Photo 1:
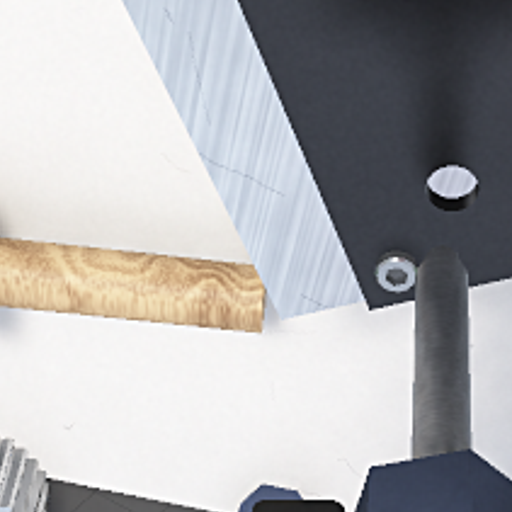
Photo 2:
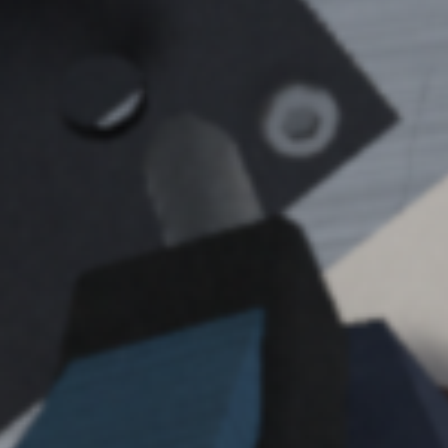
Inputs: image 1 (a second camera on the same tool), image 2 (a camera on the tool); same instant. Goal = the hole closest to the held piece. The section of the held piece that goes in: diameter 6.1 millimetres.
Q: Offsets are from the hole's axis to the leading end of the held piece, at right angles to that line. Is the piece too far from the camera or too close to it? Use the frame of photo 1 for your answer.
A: Too far from the camera, by 3.7 mm.
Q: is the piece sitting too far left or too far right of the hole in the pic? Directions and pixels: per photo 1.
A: too far left
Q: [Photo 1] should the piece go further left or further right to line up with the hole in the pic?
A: further right
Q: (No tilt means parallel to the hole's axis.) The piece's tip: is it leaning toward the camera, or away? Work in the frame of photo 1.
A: away
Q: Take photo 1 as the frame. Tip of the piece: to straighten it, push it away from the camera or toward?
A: Toward
